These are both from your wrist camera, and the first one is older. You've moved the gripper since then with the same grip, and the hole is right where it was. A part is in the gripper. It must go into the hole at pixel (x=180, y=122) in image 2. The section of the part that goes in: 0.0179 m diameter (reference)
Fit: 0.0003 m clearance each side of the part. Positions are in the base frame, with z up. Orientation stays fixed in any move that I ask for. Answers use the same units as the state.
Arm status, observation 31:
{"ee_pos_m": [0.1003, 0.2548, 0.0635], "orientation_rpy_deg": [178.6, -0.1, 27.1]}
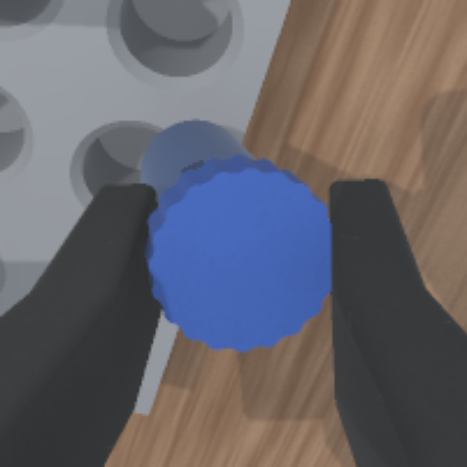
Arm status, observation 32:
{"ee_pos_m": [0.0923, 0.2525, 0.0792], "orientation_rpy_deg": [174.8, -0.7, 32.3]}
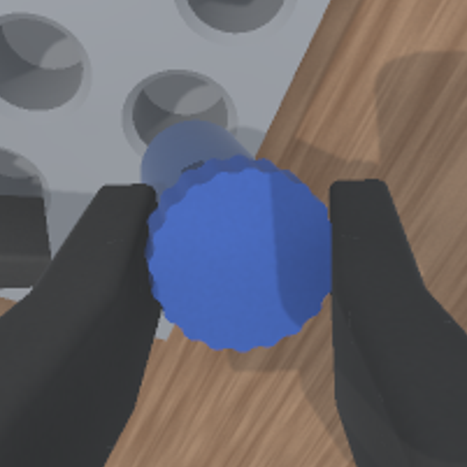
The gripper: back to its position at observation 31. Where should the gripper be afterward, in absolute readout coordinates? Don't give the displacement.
[0.1003, 0.2548, 0.0635]

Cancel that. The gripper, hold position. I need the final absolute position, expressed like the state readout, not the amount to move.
[0.0923, 0.2525, 0.0792]
